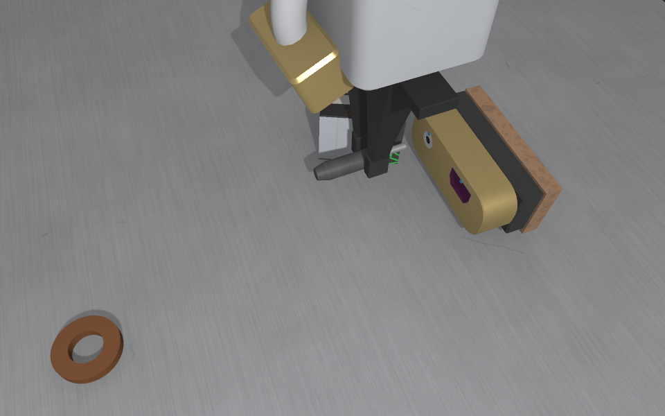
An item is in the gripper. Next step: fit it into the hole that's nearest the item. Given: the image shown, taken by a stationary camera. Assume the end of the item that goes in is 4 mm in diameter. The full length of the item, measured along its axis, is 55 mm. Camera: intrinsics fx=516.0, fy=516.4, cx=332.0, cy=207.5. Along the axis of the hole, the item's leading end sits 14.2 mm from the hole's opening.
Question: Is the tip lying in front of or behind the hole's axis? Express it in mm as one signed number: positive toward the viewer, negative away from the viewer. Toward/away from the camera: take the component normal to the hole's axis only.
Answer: 0

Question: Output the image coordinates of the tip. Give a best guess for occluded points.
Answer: x=405, y=145

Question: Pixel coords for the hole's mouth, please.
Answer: x=427, y=139

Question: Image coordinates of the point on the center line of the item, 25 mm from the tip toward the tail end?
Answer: x=365, y=158

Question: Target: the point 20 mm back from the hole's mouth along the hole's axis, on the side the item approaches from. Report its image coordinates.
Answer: x=396, y=148

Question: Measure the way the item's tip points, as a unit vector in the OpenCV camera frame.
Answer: [0.92, -0.31, 0.22]

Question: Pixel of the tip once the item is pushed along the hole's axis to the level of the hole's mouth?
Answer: x=427, y=139
